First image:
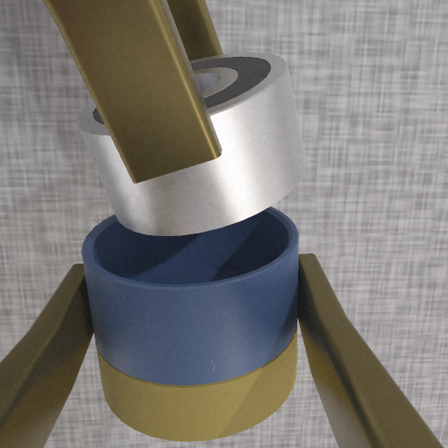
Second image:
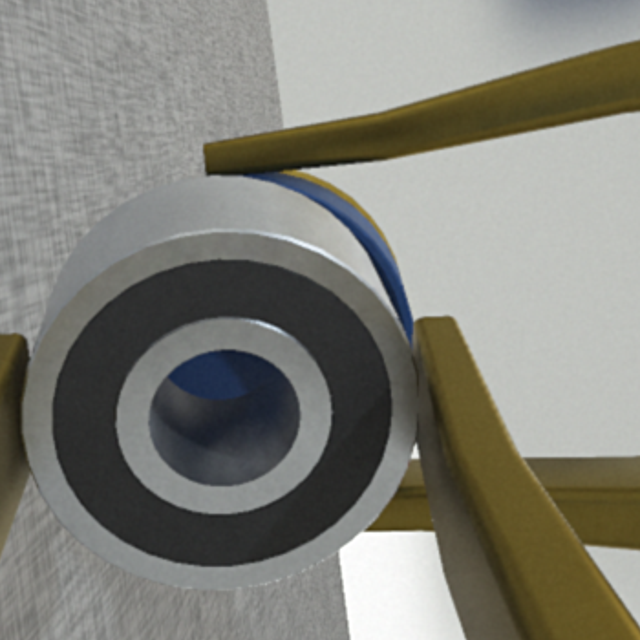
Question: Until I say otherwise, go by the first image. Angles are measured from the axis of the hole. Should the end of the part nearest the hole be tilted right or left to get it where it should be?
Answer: left
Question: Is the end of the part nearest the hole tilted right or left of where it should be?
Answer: right
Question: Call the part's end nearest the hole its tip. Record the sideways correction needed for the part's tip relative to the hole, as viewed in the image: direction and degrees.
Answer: Left, 12.8°
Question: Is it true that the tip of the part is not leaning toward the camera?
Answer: Yes
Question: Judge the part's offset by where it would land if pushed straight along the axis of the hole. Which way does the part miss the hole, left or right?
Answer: right
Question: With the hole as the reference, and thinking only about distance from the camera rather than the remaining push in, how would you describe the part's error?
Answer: Further from the camera than the target
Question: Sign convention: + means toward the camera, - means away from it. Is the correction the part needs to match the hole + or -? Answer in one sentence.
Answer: The correction is +.
